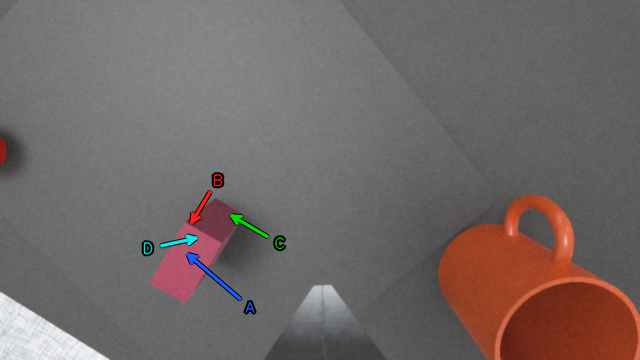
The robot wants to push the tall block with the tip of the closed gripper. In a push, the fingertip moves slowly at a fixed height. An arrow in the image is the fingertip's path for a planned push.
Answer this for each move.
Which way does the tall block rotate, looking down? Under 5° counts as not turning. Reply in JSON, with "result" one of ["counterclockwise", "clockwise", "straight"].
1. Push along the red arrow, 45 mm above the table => {"result": "counterclockwise"}
